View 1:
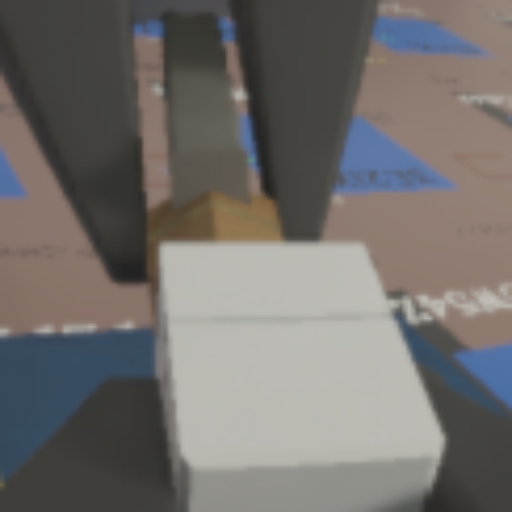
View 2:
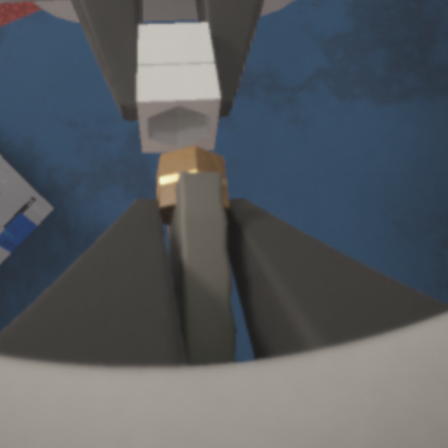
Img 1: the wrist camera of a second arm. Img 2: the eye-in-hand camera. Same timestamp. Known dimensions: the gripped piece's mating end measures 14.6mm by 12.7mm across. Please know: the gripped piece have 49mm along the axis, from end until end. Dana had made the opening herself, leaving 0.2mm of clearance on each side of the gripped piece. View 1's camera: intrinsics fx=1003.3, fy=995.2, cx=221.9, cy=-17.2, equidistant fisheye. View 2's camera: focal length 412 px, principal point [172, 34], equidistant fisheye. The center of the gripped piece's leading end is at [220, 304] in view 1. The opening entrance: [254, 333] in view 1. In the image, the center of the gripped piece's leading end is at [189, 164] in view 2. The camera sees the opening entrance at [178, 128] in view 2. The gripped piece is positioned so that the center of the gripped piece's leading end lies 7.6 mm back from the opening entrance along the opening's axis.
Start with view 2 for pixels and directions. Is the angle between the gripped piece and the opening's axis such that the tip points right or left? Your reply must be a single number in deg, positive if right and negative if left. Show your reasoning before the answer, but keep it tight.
Tip at [189, 164]
30 mm back along its center line: [196, 309]
If it were straight, that would be at [201, 309]
The difference has a component of 4.9 px left
At about 6.0 px/mm, that's 4.9 / 6.0 = 0.8 mm
Its rear end leans asin(0.8 / 30) = 2° that way, so its tip points right
Final answer: 2
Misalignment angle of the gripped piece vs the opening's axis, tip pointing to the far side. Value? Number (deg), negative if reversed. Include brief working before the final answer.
If it were straight, the gripped piece would be seen about 59° from end-on
It's seen about 59° from end-on
Its rear end leans 59 - 59 = 0°
Final answer: 0
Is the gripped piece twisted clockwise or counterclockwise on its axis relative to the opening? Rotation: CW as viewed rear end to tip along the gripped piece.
Clockwise
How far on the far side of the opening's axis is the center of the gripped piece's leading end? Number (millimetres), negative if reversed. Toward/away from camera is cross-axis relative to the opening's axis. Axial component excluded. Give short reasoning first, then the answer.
View 2: tip at [189, 164], opening at [178, 128]
View 1: tip at [220, 304], opening at [254, 333]
Let g be the gap along the axis, d the offset away from view 2's camera, and s the offset to the right in view 2
s ≈ 1.7 mm
In view 2 it looks 7.6 mm out along the axis: 0.81 g + 0.59 d - 0.01 s = 7.6
In view 1 it looks 3.3 mm out along the axis: 0.63 g - 0.74 d + 0.23 s = 3.3
Solving: g = 7.6 mm, d = 2.5 mm
Final answer: 2.5
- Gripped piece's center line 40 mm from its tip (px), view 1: [197, 116]
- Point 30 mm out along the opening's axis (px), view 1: [218, 165]
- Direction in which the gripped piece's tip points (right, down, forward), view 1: [0.07, 0.31, -0.95]
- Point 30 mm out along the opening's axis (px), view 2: [187, 266]
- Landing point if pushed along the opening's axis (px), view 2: [187, 134]
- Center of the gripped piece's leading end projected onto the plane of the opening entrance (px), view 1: [229, 356]
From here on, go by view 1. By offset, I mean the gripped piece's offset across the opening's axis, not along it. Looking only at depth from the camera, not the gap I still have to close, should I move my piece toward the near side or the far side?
Toward the near side.
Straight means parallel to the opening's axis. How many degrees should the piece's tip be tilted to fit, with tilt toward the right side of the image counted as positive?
2°
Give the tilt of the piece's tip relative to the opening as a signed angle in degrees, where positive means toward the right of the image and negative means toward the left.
-2°
